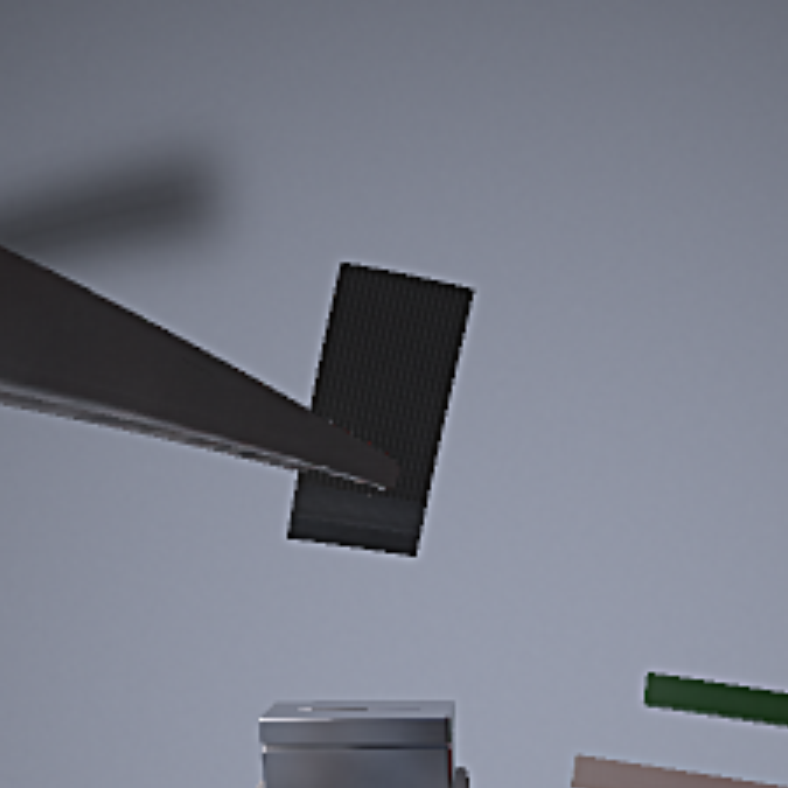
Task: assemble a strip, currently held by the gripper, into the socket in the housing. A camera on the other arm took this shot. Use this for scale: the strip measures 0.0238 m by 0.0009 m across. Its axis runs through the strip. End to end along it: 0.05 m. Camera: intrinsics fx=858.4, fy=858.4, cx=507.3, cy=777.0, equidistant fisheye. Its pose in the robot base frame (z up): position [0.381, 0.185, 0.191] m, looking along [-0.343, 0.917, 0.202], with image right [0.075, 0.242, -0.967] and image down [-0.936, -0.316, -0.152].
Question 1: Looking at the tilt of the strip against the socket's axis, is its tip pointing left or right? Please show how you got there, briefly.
Tip at (351, 547)
50 mm back along its center line: (408, 275)
If it were straight, that would be at (349, 276)
The difference has a component of 57.8 px right
At about 5.71 px/mm, that's 57.8 / 5.71 = 10.1 mm
Its tail end leans asin(10.1 / 50) = 12° that way, so its tip points left
Answer: Left

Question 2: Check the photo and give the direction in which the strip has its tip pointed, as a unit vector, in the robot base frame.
[-0.99, 0.02, 0.15]

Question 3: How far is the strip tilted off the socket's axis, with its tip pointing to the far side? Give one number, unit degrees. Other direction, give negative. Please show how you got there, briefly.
If it were straight, the strip would be seen about 87° from end-on
It's seen about 80° from end-on
Its tail end leans 87 - 80 = 7° to the near side, so its tip points to the far side
Answer: 7

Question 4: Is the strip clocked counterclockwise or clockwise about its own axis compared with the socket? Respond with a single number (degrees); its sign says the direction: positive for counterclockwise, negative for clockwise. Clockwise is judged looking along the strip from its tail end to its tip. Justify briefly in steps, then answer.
Across its tip, its midline runs from (287, 538) to (415, 556)
Matched to the socket, that would run from (289, 535) to (415, 559)
So it's rolled about 15° counterclockwise
Answer: 15

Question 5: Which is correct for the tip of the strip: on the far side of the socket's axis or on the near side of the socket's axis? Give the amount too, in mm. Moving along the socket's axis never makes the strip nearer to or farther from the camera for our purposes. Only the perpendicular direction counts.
Hard to tell from this view: probably between 13.0 mm to the near side and 1.0 mm to the near side. I'd look again from closer, or from another side.

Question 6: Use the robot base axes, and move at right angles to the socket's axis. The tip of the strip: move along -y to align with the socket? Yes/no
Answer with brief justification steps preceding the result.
Move right ≈ -0.1 mm, along [0.07, 0.41, -0.91]
Move to the far side ≈ 5.1 mm, along [-0.03, 0.91, 0.41]
y: -0.1 × 0.41 + 5.1 × 0.91 = 4.6 mm
Answer: No

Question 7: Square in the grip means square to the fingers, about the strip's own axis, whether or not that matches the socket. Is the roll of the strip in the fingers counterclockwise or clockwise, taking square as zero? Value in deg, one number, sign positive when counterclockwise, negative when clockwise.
-25

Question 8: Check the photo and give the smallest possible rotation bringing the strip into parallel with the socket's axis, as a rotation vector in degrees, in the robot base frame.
[0, -13, 1]

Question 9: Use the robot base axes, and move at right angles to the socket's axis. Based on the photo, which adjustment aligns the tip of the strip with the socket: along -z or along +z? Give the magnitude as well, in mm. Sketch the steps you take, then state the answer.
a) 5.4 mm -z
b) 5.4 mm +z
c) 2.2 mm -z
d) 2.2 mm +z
Move right ≈ -0.1 mm, along [0.07, 0.41, -0.91]
Move to the far side ≈ 5.1 mm, along [-0.03, 0.91, 0.41]
z: -0.1 × -0.91 + 5.1 × 0.41 = 2.2 mm
Answer: d

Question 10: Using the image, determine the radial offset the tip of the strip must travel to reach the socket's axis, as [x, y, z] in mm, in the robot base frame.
[-0.2, 4.6, 2.2]

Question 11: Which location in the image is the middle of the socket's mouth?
(357, 708)

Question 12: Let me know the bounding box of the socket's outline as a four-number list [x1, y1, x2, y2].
[296, 707, 420, 710]

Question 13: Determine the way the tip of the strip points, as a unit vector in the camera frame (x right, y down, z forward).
[-0.22, 0.90, 0.39]

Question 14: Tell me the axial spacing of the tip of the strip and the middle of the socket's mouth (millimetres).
31.5 mm

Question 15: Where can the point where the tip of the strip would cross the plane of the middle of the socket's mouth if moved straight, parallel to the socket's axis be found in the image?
(358, 715)

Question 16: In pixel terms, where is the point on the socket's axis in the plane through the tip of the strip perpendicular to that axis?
(351, 545)
